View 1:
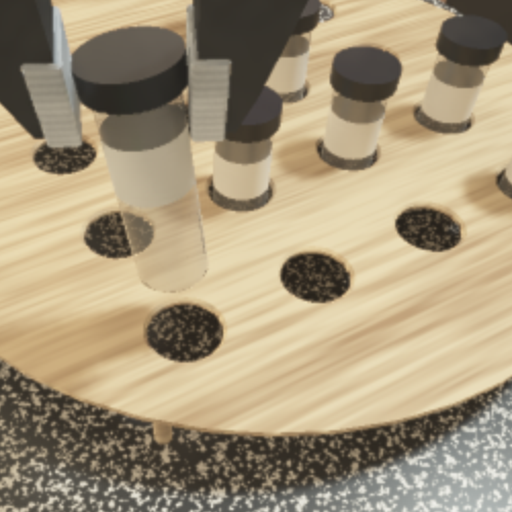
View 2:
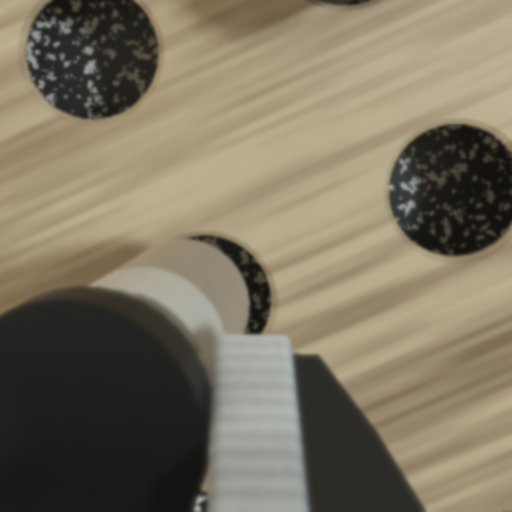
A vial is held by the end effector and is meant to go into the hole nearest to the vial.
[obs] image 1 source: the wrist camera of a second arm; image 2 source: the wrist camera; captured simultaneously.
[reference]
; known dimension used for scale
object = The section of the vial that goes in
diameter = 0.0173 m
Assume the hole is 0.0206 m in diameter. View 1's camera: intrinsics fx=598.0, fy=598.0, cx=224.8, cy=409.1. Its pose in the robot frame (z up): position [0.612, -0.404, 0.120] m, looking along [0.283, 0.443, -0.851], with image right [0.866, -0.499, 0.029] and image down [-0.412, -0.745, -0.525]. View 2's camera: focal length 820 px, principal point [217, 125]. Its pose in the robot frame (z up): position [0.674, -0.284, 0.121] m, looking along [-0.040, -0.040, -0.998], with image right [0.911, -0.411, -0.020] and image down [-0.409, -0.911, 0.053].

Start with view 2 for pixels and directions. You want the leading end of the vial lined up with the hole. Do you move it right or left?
Right
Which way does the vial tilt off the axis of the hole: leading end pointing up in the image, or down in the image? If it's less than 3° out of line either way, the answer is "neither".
Down
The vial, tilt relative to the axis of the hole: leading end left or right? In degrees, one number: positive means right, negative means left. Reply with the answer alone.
7
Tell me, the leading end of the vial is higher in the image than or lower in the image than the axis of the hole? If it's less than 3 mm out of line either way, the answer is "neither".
Higher
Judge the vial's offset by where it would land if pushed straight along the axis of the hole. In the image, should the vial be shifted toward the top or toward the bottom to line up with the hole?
Toward the bottom
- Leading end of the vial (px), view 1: [173, 270]
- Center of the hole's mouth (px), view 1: [185, 329]
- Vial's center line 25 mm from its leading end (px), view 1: [154, 180]
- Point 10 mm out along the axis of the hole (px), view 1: [184, 303]
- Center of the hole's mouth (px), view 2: [205, 302]
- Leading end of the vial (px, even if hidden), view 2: [185, 303]
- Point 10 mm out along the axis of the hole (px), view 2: [202, 321]
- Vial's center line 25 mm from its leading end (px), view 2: [143, 352]
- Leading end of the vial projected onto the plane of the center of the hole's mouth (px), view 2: [191, 273]
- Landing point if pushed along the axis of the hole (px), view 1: [176, 316]
